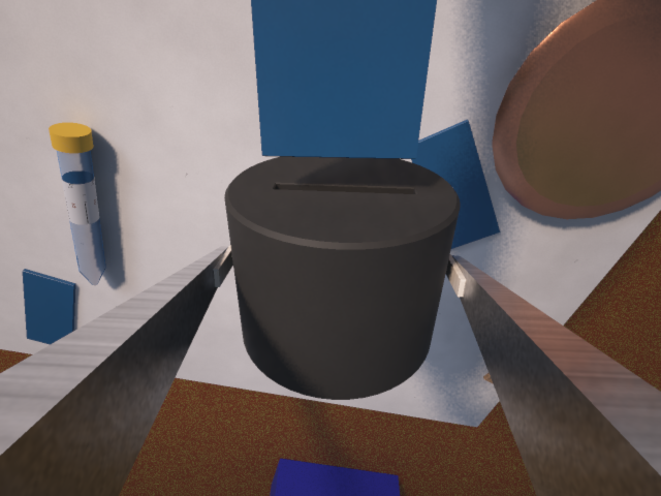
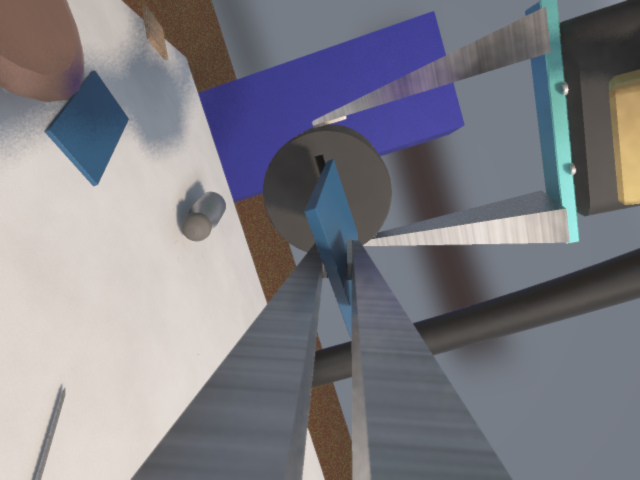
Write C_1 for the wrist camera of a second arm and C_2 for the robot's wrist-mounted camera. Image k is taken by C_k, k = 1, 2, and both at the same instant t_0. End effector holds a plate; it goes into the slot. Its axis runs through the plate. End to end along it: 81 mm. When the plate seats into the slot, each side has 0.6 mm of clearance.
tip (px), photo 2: (343, 198)
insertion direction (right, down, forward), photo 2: [0.06, -0.33, 0.94]
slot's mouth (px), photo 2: (329, 193)
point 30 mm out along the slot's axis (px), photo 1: (350, 64)
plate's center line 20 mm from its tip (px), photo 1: (341, 63)
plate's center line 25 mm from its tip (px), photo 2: (341, 214)
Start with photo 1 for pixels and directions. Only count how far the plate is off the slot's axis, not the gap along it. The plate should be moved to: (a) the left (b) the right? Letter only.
b
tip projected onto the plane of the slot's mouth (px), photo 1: (337, 197)
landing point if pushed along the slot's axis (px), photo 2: (343, 193)
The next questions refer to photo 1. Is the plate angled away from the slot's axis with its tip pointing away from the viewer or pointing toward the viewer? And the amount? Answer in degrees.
toward, 1°
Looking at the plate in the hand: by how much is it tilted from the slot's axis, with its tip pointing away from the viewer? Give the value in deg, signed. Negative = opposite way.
-1
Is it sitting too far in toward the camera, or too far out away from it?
Too far in toward the camera
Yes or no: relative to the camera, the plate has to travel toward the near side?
No
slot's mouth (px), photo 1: (344, 188)
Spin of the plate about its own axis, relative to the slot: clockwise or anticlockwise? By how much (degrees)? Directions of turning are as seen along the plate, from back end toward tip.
anticlockwise, 2°
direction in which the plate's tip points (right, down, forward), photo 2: [0.08, -0.34, 0.94]
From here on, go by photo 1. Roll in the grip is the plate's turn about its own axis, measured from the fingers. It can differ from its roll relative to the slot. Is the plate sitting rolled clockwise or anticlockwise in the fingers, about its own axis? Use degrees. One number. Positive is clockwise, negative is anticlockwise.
-21
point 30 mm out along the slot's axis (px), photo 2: (326, 209)
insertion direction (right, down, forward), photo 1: [-0.02, 0.85, 0.52]
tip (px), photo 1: (339, 156)
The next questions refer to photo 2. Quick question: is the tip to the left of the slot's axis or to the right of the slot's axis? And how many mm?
right, 6.5 mm
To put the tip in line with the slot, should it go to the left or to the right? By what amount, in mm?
left, 6.5 mm
